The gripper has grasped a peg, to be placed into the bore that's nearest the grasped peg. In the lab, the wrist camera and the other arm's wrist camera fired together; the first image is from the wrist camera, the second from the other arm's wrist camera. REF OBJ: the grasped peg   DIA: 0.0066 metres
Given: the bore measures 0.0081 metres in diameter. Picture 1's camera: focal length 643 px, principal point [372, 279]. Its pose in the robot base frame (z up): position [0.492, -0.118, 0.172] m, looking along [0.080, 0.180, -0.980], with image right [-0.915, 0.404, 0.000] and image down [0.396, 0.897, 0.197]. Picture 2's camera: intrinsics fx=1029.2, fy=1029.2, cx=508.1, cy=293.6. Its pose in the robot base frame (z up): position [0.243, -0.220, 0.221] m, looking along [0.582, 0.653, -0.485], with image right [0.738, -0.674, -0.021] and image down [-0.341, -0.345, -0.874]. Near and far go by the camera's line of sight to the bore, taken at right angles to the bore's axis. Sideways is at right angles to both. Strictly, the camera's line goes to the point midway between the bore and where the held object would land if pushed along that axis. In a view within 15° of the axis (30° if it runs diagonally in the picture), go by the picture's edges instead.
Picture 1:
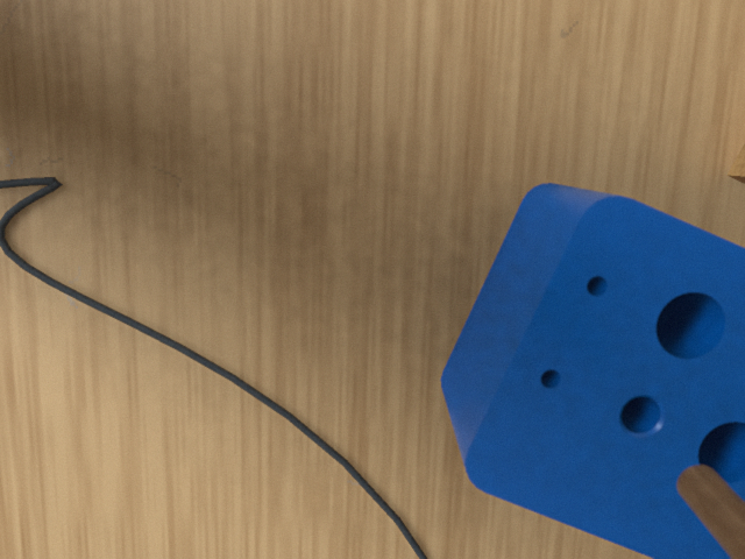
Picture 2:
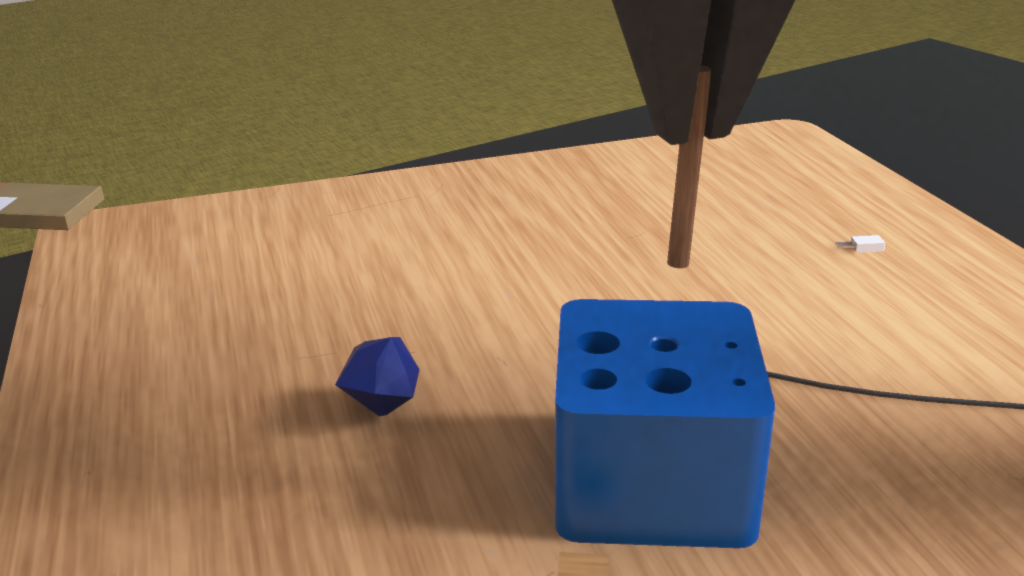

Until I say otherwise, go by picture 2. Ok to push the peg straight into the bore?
Not yet. Tilt the peg's rear end 2° to the left, pivoting on its leading end. Move the peg 2.7 mm to the left and 0.7 mm toward the viewer. Then guide it straight in.
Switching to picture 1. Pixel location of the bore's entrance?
[642, 416]
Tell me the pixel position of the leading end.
[697, 483]
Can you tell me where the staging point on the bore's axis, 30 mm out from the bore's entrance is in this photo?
[719, 492]
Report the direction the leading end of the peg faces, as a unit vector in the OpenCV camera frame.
[0.04, -0.20, 0.98]
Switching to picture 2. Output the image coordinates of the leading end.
[678, 263]
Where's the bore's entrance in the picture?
[664, 343]
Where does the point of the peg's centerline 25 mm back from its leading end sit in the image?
[686, 186]
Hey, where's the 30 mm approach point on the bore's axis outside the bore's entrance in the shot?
[669, 259]
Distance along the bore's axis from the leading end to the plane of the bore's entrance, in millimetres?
28.3 mm
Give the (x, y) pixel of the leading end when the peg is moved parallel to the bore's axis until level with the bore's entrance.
[672, 343]
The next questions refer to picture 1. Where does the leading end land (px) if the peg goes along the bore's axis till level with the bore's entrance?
[629, 413]
